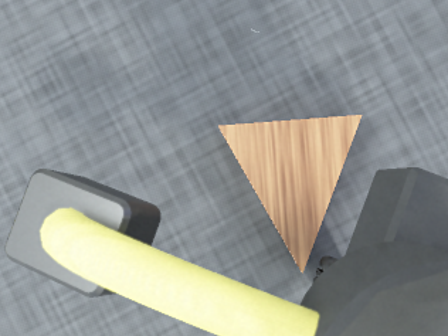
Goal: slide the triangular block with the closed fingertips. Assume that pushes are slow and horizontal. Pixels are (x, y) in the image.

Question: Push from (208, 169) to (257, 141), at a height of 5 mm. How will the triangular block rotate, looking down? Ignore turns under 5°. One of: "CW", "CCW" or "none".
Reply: CW
